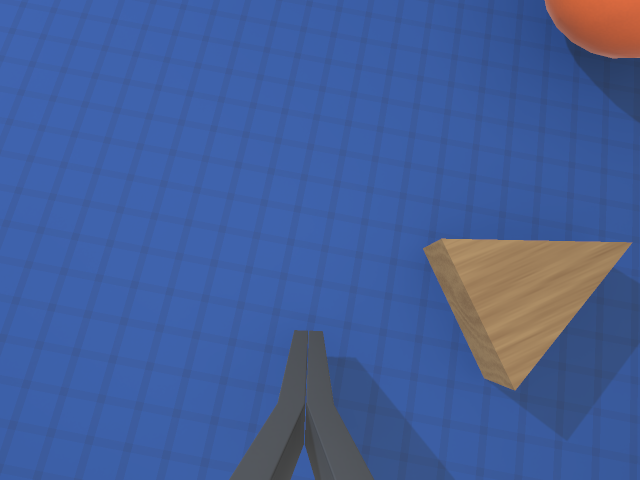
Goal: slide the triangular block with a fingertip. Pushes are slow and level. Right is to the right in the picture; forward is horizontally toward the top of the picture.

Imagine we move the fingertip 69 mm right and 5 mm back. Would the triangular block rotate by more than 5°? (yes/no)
yes
